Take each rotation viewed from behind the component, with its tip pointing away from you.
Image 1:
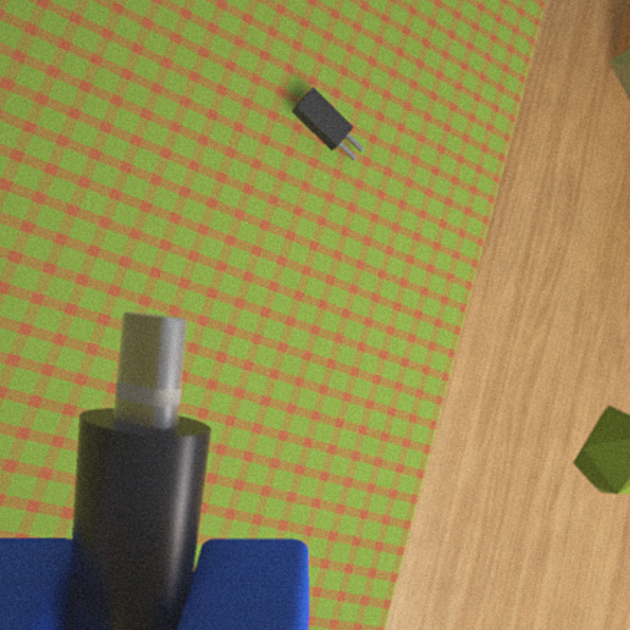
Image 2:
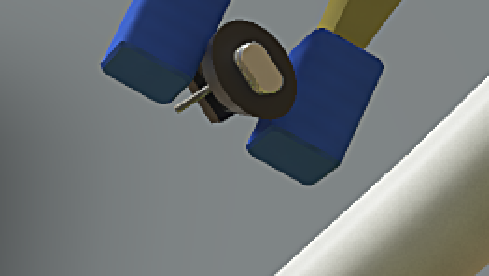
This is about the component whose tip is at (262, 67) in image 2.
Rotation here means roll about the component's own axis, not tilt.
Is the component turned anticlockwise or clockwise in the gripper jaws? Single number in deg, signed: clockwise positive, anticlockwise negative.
-28
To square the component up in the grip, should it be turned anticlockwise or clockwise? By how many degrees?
28° clockwise
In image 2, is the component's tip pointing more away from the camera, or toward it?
toward
